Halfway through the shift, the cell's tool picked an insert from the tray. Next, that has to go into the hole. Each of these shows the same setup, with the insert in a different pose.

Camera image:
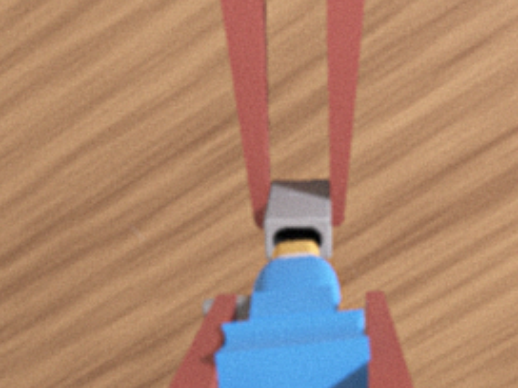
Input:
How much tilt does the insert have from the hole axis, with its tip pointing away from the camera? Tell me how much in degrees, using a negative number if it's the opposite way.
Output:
8

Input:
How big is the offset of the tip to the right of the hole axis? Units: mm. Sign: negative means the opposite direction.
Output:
-0.3

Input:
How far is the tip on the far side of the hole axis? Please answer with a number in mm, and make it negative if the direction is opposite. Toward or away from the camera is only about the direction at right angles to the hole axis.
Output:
0.0

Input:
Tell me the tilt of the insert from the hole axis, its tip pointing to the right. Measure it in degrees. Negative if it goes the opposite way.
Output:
-2

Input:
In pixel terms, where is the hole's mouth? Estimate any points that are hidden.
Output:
(297, 239)

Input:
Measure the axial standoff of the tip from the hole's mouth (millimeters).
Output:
6.4 mm

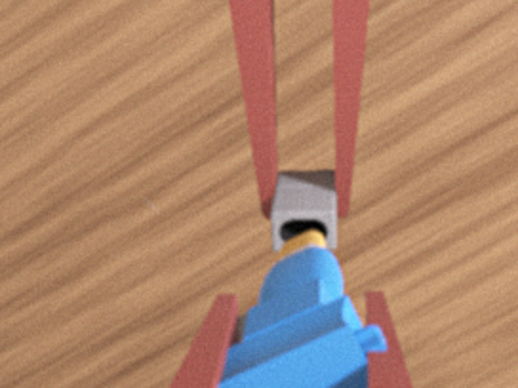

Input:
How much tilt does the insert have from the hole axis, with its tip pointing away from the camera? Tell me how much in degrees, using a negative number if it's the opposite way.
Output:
8

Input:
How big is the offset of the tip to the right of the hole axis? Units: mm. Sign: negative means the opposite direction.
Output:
0.1

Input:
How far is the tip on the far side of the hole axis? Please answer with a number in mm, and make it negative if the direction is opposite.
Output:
-2.6

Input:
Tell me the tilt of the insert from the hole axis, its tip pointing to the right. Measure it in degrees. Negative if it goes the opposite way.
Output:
-1

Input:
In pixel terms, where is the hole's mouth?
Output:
(303, 231)

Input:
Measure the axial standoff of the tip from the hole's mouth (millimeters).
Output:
11.7 mm

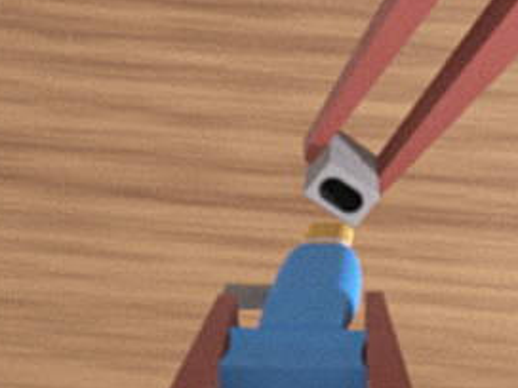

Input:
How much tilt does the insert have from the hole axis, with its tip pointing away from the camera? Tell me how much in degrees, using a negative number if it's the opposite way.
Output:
3

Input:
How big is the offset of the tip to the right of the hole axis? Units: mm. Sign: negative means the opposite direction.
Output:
-2.2

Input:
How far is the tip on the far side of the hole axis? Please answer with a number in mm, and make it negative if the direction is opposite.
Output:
3.1

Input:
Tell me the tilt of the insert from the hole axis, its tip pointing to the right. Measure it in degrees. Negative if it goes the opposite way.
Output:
4

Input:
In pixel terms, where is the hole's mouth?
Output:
(341, 195)

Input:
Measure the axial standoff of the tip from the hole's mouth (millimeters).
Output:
11.5 mm

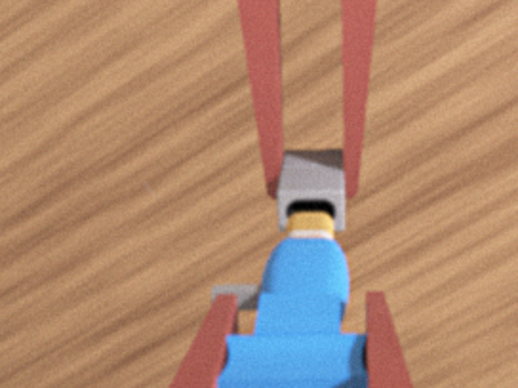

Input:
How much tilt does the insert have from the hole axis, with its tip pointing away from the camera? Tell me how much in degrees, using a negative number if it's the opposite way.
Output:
0

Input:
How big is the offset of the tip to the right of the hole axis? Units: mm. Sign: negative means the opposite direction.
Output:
0.0

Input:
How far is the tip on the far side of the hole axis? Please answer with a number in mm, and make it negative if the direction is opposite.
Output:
0.0

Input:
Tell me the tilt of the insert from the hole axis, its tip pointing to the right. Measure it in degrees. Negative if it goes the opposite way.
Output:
0

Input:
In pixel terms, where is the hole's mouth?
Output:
(310, 212)

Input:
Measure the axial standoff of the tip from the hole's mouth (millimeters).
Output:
5.4 mm

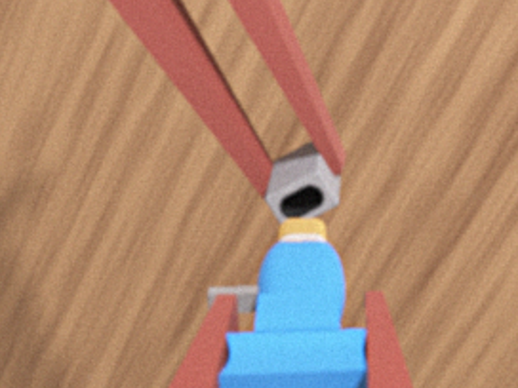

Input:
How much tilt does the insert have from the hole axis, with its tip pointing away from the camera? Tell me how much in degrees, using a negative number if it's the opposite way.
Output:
1

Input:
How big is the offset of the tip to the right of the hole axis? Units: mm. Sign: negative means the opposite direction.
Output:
1.0

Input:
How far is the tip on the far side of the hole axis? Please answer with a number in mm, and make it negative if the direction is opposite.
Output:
-1.7

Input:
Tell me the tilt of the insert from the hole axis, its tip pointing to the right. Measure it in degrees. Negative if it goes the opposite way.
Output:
-3

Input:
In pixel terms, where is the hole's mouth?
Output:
(301, 202)

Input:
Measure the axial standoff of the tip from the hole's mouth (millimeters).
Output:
16.9 mm

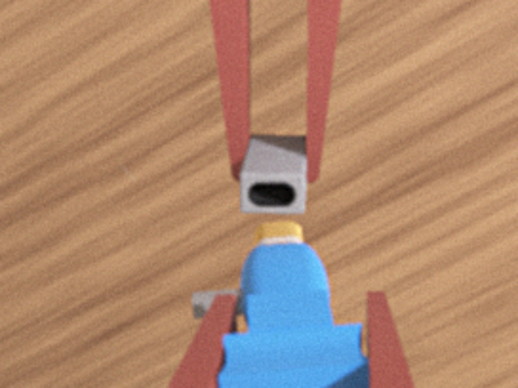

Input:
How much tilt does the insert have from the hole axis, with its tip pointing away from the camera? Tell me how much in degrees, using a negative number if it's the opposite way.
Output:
5

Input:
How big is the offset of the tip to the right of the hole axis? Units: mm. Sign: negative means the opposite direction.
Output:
2.4

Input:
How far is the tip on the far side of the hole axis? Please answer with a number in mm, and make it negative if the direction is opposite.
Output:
1.4

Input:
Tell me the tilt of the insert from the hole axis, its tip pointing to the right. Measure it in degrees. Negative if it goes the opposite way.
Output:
-6

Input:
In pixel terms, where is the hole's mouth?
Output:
(272, 194)

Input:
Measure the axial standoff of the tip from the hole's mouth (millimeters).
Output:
14.3 mm

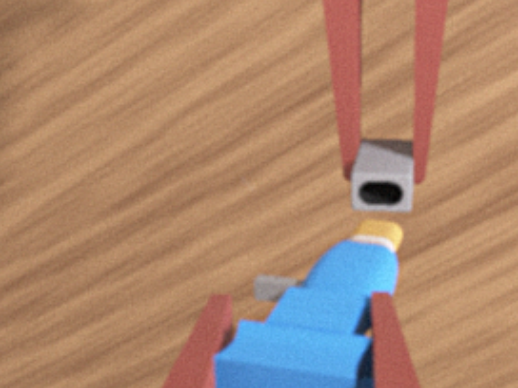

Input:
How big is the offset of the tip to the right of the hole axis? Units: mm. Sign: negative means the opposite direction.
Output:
1.3

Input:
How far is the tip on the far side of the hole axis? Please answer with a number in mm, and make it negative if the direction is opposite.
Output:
-4.0

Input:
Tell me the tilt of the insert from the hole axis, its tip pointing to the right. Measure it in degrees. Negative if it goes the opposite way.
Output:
9

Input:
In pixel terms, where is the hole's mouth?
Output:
(380, 193)

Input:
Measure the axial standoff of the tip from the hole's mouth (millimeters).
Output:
27.1 mm

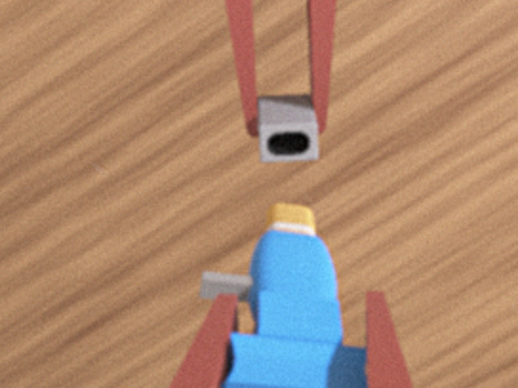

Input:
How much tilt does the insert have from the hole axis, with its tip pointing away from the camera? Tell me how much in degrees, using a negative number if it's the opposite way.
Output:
-4

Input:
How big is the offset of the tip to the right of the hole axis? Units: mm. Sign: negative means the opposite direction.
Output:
-1.7

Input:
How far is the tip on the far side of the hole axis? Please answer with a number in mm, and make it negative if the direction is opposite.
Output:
0.7

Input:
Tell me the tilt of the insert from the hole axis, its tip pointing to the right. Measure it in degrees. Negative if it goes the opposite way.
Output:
2

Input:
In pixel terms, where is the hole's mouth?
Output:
(288, 143)

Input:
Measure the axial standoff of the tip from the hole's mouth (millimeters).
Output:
37.2 mm
